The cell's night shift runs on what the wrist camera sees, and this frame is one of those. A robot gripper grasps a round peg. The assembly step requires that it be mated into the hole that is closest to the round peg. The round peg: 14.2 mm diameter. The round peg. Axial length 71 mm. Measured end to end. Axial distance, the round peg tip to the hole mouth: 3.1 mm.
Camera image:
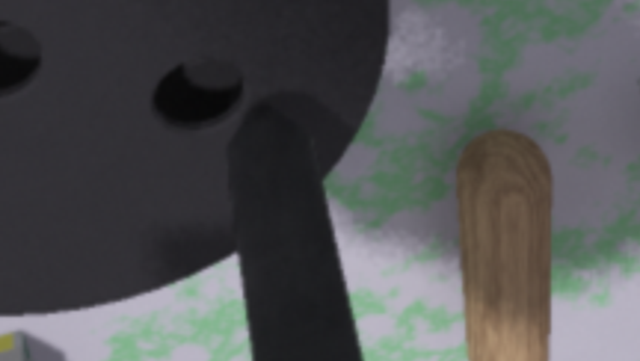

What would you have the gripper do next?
Swing the round peg's rear end 5 deg right, pivoting on its tip. Shift the round peg 0.009 m left and 0.005 m towards the camera. Then slide it straight in.
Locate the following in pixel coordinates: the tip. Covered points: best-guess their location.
[263, 116]
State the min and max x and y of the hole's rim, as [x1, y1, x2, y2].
[154, 61, 246, 132]
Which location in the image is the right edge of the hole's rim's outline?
[245, 84]
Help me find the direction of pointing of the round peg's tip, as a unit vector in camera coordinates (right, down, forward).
[-0.13, -0.58, 0.80]
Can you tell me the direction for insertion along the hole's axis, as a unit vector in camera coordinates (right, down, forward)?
[-0.22, -0.57, 0.80]
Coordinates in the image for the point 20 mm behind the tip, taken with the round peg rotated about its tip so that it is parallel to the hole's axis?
[291, 205]
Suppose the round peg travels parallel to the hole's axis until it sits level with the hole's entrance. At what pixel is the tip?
[259, 104]
